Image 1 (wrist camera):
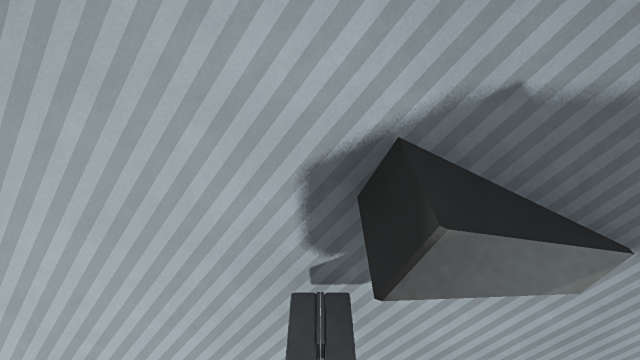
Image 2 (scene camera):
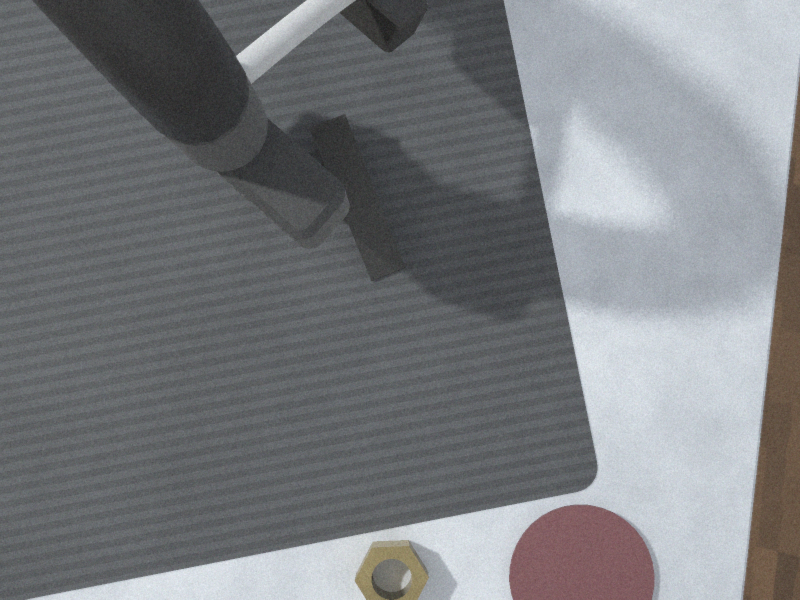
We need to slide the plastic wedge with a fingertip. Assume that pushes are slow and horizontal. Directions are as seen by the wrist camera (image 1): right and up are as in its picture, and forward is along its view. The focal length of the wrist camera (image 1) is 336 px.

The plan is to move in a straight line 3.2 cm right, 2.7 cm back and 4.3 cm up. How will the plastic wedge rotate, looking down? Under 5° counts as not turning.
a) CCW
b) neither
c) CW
c
